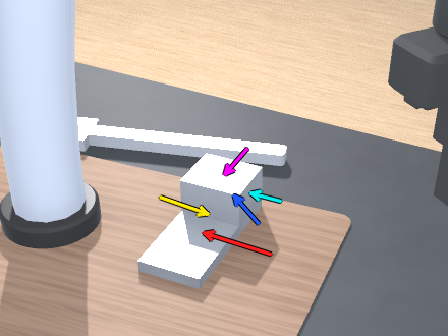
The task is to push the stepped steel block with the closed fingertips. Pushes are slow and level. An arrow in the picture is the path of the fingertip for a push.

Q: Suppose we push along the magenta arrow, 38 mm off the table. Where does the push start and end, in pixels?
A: From (246, 148) to (225, 174)

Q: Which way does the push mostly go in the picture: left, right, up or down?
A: down

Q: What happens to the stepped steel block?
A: It slides along with almost no turn.
